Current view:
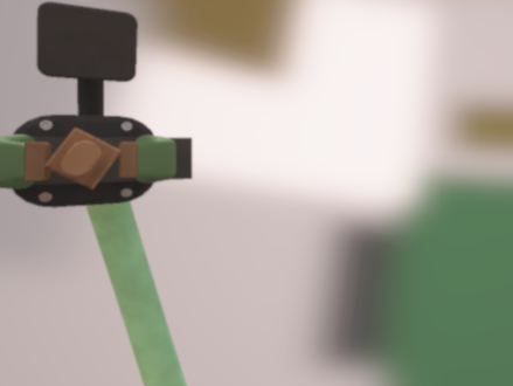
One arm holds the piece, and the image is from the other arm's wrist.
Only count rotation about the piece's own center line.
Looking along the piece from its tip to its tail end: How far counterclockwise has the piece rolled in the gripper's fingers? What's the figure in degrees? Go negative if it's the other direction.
-31.8
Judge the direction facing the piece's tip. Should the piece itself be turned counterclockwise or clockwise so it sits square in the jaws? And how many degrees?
31.8° counterclockwise
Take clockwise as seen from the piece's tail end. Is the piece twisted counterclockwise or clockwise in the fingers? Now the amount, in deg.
31.8° counterclockwise
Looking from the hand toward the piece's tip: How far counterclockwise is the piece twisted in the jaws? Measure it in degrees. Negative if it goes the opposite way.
31.8
